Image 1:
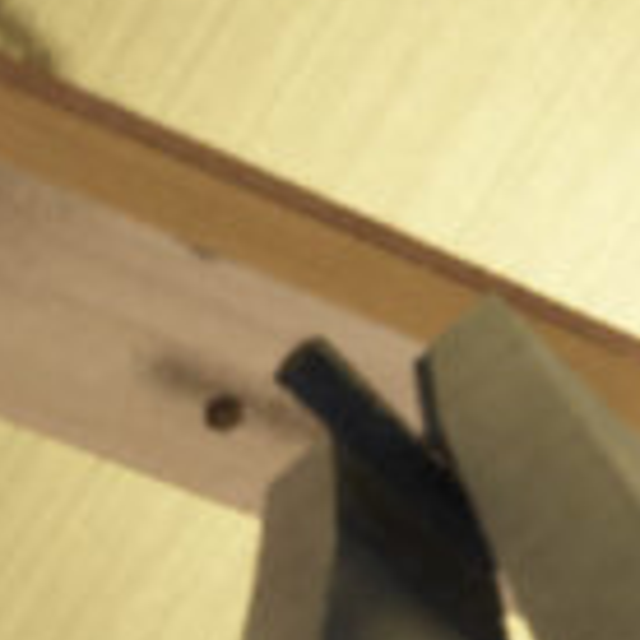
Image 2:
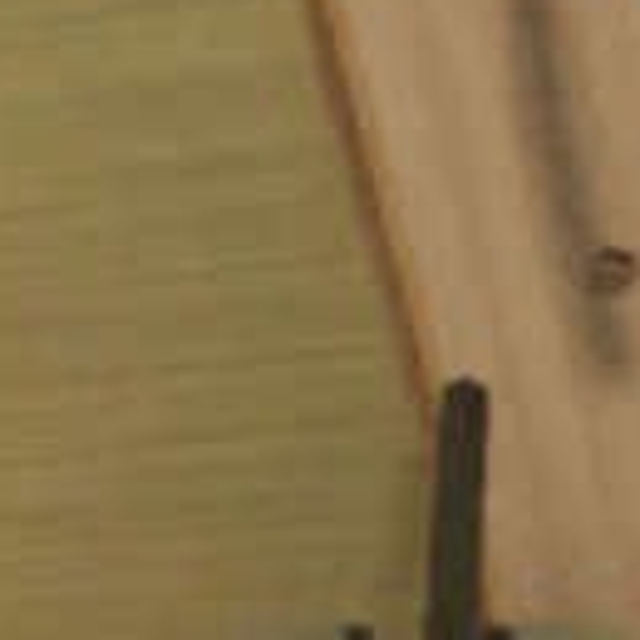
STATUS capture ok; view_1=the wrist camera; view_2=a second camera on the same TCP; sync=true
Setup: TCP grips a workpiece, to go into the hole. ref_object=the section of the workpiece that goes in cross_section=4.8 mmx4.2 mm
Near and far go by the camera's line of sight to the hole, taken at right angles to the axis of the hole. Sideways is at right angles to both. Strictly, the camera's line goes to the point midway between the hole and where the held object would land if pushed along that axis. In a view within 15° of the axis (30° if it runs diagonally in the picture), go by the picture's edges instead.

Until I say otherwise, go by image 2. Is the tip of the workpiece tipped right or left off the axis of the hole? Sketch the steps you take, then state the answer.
Tip at (465, 396)
30 mm back along its center line: (453, 596)
If it were straight, that would be at (538, 562)
The difference has a component of 92.3 px left
At about 13.0 px/mm, that's 92.3 / 13.0 = 7.1 mm
Its tail end leans asin(7.1 / 30) = 14° that way, so its tip points right
So: Right
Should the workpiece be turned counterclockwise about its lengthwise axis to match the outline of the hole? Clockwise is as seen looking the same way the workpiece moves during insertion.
Yes
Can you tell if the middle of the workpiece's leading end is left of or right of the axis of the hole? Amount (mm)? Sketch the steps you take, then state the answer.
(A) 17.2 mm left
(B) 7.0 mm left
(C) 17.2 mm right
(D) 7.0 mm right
Tip at (465, 396), hole at (613, 271)
Gap along the axis ≈ 16.5 mm
Pushed straight in, it lands at (432, 323)
Its miss has a component of 183.6 px left
Scale that way ≈ 10.67 px/mm
Offset = 183.6 / 10.67 = 17.2 mm
So: A
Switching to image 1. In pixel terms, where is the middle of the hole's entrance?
(224, 414)
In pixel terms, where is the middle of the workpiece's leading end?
(314, 354)
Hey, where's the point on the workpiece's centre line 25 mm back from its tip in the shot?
(370, 413)
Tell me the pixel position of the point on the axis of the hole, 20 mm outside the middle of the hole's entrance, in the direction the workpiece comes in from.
(246, 500)
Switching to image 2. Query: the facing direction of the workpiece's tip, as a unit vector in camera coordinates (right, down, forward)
[0.22, -0.38, 0.90]
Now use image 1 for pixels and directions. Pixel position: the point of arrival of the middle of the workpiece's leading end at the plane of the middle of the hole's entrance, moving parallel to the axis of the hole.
(292, 289)
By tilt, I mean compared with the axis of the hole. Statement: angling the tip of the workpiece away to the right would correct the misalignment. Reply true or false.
true
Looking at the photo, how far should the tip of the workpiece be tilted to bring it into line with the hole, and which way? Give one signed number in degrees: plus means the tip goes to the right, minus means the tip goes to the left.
7°
